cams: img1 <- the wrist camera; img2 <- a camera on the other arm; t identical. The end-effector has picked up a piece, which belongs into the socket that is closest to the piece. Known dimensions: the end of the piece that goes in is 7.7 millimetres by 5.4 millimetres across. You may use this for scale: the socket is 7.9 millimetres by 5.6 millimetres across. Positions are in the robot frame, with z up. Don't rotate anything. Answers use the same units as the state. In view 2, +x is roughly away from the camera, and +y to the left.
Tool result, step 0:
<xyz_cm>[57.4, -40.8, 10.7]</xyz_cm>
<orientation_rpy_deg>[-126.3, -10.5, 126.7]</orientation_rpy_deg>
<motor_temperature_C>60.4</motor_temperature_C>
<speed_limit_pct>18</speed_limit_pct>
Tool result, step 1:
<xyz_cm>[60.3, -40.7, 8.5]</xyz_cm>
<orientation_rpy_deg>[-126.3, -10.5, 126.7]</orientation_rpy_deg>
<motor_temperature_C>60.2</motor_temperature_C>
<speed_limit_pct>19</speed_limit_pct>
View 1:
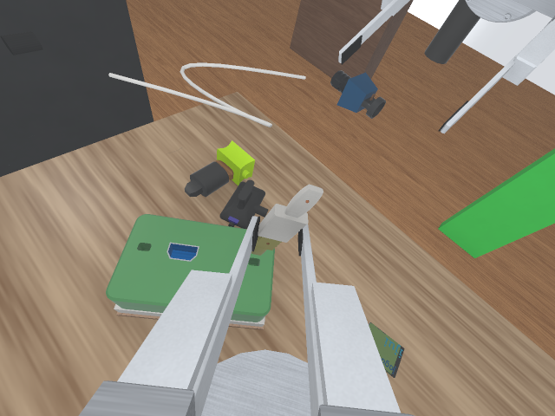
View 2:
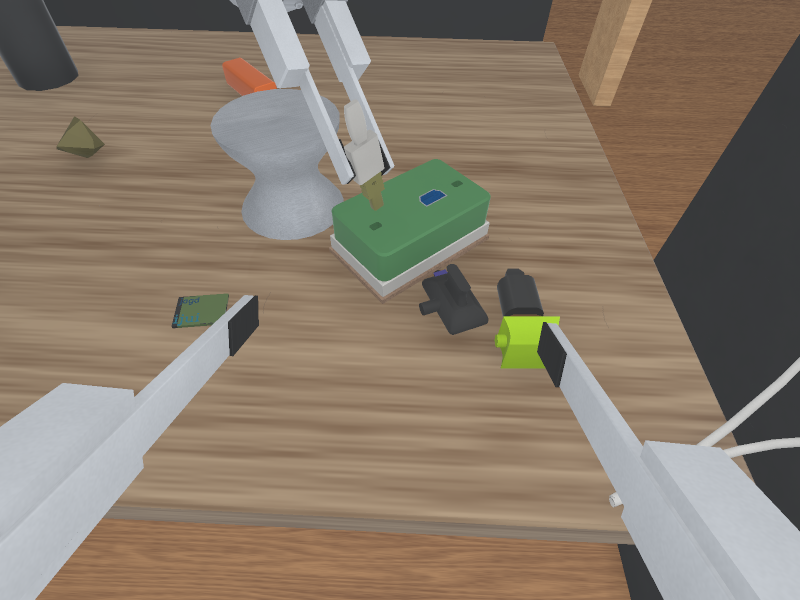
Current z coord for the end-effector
8.5 cm
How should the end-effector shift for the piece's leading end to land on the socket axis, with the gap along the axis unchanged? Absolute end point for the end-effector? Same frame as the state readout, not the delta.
[60.3, -40.6, 8.5]
